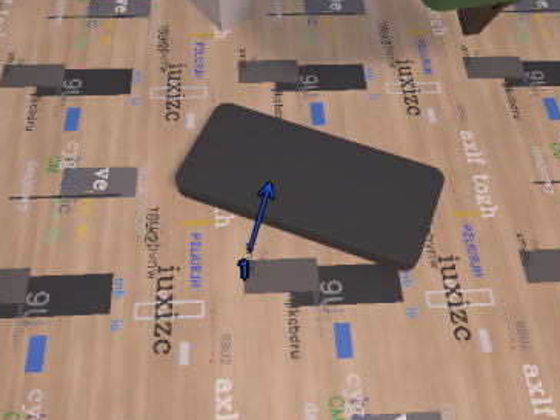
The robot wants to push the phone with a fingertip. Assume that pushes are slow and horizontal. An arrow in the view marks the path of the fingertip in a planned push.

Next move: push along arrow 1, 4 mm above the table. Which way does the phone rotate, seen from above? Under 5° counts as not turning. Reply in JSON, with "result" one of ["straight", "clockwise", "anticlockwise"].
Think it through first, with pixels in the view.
The push goes from (249, 249) to (269, 184).
In the view, it goes mostly up.
The center of mass is at (310, 181).
The push's line passes left of the center of mass.
Pushing up, left of the center of mass, turns it clockwise.
Answer: {"result": "clockwise"}
